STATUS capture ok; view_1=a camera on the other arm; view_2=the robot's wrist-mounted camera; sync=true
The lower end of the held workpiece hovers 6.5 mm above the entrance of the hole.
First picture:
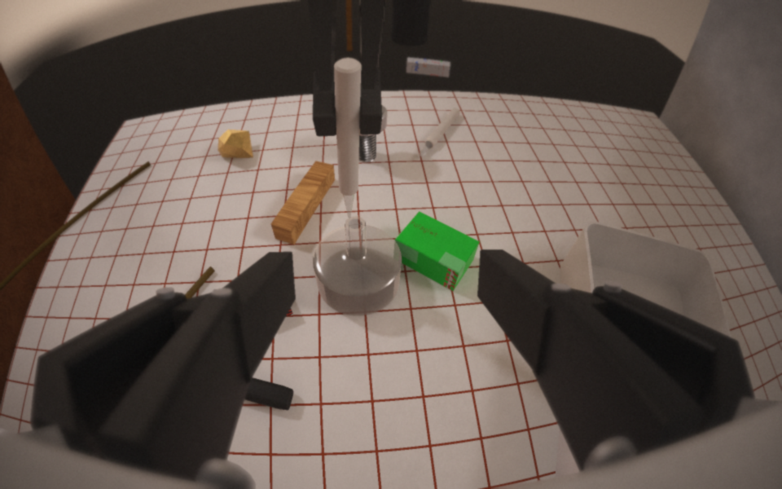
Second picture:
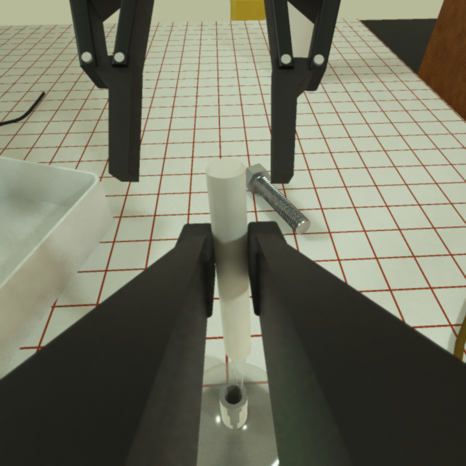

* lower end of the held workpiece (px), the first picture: [349, 217]
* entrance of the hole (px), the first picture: [355, 223]
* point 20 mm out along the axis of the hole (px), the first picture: [353, 200]
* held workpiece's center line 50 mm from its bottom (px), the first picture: [348, 159]
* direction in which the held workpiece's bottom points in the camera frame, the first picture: [-0.08, 0.48, 0.87]
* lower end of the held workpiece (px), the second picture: [240, 387]
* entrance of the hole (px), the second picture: [233, 394]
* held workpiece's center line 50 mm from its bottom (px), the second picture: [235, 310]
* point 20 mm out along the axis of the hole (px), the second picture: [232, 376]
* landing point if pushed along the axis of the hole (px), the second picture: [240, 392]
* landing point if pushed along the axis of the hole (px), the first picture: [349, 224]
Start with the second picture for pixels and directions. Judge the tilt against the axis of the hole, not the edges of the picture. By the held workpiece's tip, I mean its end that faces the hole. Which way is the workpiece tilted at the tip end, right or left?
Right
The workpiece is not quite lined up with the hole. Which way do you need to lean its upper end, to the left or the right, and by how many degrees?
To the right, 2°
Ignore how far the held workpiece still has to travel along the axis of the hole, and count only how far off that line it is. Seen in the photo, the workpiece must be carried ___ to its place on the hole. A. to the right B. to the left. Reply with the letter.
B
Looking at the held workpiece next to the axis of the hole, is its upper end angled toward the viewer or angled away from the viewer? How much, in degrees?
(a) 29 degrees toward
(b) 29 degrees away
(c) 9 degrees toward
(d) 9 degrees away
d
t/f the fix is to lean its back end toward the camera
true
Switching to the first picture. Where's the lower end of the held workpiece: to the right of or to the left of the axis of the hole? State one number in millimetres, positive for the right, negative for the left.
-3.3
